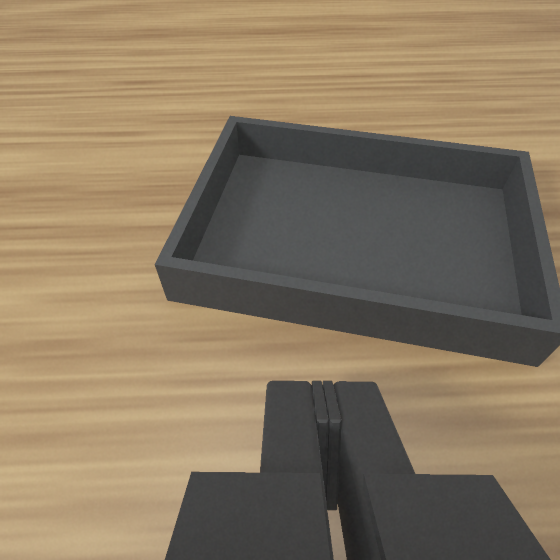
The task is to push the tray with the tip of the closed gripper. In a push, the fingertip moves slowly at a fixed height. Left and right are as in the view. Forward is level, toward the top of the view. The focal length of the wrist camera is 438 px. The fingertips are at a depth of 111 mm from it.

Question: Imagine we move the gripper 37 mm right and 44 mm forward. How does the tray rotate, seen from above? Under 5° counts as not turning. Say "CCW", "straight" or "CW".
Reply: CCW
